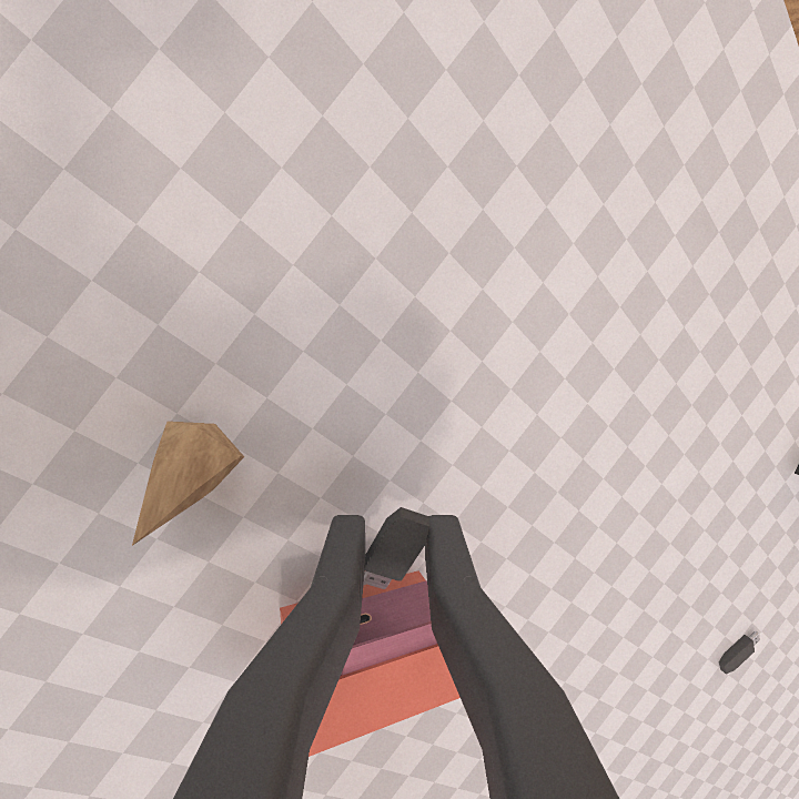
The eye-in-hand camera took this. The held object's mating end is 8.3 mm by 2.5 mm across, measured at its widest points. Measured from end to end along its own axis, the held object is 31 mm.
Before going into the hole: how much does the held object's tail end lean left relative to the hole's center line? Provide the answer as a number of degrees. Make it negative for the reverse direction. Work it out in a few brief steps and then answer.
Tip at (373, 583)
30 mm back along its center line: (414, 517)
If it were straight, that would be at (373, 494)
The difference has a component of 39.4 px right
At about 3.61 px/mm, that's 39.4 / 3.61 = 10.9 mm
Its tail end leans asin(10.9 / 30) = 21° that way, so its tip points left
Answer: -21
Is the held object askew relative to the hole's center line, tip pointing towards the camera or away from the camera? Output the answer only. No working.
Away
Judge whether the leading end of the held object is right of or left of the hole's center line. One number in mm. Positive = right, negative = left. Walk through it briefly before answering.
Tip at (373, 583), hole at (355, 621)
Gap along the axis ≈ 7.1 mm
Pushed straight in, it lands at (373, 602)
Its miss has a component of 18.6 px right
Scale that way ≈ 3.36 px/mm
Offset = 18.6 / 3.36 = 5.5 mm
Answer: 5.5
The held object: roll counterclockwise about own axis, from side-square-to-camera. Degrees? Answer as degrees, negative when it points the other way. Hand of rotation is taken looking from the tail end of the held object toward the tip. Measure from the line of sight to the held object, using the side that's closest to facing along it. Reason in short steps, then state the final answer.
Across its tip, its midline runs from (361, 579) to (386, 587)
Square to the camera, that would run from (362, 575) to (385, 591)
So it's rolled about 22° counterclockwise
Answer: 22
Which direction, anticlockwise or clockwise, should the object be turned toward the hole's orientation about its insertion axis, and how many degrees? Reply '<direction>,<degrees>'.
anticlockwise,22
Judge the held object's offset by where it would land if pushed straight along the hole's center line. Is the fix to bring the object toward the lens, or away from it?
Toward the lens, 7.3 mm.
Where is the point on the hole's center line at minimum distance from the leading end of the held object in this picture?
(355, 600)
